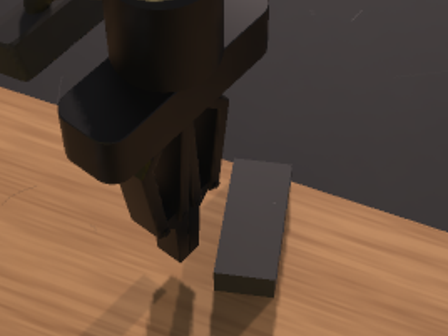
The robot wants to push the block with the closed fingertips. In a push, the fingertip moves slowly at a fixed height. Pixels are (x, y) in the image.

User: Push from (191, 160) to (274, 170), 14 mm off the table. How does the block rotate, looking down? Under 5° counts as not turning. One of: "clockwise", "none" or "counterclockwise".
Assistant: clockwise
